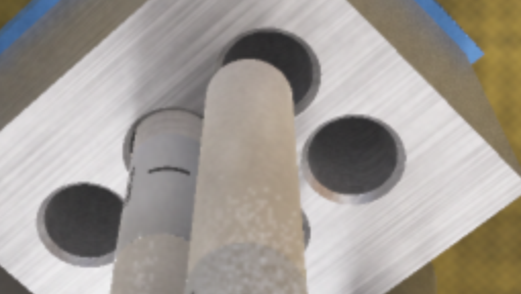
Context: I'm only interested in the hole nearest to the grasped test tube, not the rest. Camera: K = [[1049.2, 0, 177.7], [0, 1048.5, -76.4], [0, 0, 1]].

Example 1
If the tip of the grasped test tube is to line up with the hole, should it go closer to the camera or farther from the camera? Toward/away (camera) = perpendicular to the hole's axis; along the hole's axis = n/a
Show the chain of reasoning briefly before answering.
Tip at (249, 96), hole at (267, 76)
Gap along the axis ≈ 2.2 mm
Pushed straight in, it lands at (248, 89)
Its miss has a component of 11.9 px farther from the camera
Scale that way ≈ 6.01 px/mm
Offset = 11.9 / 6.01 = 2.0 mm
So: Closer
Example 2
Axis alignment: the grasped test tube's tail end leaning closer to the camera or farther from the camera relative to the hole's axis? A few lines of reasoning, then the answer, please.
If it were straight, the grasped test tube would be seen about 28° from end-on
It's seen about 25° from end-on
Its tail end leans 28 - 25 = 3° closer to the camera, so its tip points farther from the camera
So: Closer
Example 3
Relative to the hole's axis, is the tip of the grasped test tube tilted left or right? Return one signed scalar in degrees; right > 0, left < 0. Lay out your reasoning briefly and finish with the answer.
Tip at (249, 96)
30 mm back along its center line: (247, 201)
If it were straight, that would be at (253, 215)
The difference has a component of 5.1 px left
At about 8.33 px/mm, that's 5.1 / 8.33 = 0.6 mm
Its tail end leans asin(0.6 / 30) = 1° that way, so its tip points right
So: +1
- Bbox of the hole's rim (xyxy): [221, 34, 313, 117]
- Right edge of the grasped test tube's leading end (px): (287, 94)
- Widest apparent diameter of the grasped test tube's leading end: 77 px
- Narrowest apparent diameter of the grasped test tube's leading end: 70 px
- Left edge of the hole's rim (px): (221, 78)
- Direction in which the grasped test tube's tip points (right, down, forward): [0.07, -0.27, 0.96]
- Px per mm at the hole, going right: 6.7
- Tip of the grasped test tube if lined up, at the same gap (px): (267, 83)
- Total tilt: 4 degrees
